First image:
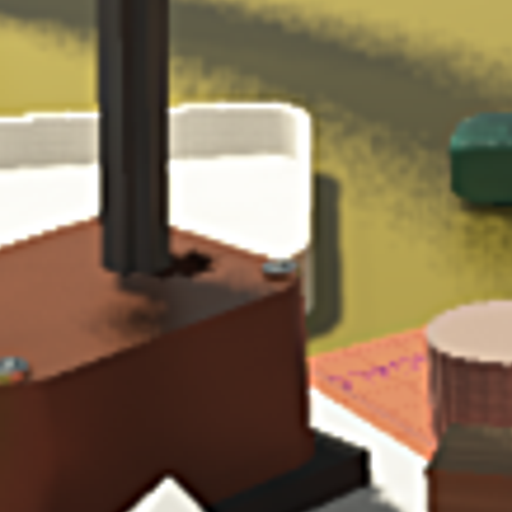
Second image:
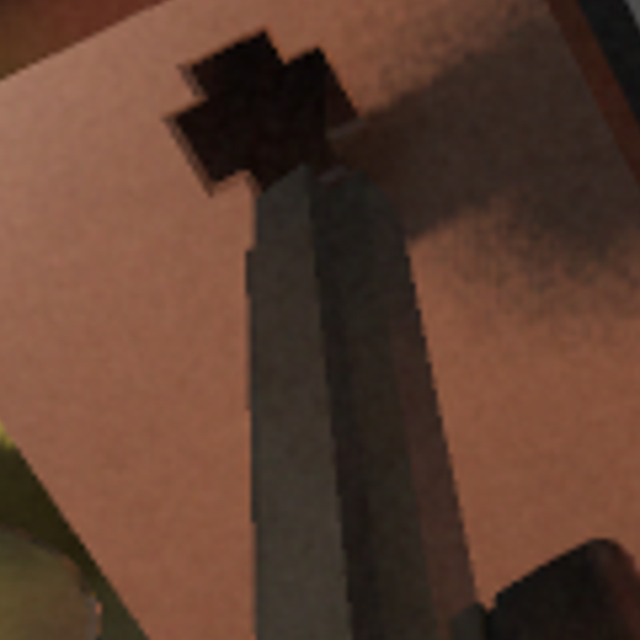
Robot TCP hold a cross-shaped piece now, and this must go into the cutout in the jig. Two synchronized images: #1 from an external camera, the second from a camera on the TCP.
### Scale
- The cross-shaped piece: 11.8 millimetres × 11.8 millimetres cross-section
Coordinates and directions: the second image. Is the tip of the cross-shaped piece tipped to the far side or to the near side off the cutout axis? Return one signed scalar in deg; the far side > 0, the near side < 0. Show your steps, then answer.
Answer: If it were straight, the cross-shaped piece would be seen about 28° from end-on
It's seen about 25° from end-on
Its rear end leans 28 - 25 = 3° to the near side, so its tip points to the far side
=> 3

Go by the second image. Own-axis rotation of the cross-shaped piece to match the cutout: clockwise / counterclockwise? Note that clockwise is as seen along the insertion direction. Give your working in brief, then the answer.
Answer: Across its tip, its midline runs from (271, 267) to (374, 193)
Matched to the cutout, that would run from (265, 258) to (380, 201)
So it's rolled about 10° counterclockwise
=> clockwise

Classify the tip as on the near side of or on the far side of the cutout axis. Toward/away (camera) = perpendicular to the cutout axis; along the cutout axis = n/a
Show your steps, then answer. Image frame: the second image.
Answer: The second image: tip at (322, 230), cutout at (265, 120)
The first image: tip at (135, 265), cutout at (179, 263)
Let g be the gap along the axis, d the offset away from the second image's camera, and s the offset to the right in the second image
s ≈ 5.0 mm
In the second image it looks 8.6 mm out along the axis: 0.42 g + 0.91 d - 0.03 s = 8.6
In the first image it looks 0.3 mm out along the axis: 0.94 g - 0.05 d - 0.33 s = 0.3
Solving: g = 2.5 mm, d = 8.5 mm
=> far side

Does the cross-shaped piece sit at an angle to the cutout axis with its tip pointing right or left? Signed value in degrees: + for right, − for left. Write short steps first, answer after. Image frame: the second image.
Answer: Tip at (322, 230)
50 mm back along its center line: (362, 588)
If it were straight, that would be at (317, 632)
The difference has a component of 42.8 px right
At about 17.15 px/mm, that's 42.8 / 17.15 = 2.5 mm
Its rear end leans asin(2.5 / 50) = 3° that way, so its tip points left
=> -3
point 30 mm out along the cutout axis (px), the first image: (165, 101)
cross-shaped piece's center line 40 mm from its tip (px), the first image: (132, 47)
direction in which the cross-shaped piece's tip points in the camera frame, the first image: [0.03, 0.96, 0.29]
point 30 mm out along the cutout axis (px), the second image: (251, 308)
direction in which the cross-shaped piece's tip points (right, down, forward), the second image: [-0.05, -0.35, 0.93]
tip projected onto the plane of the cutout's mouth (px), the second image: (323, 216)
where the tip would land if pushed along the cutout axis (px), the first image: (137, 278)
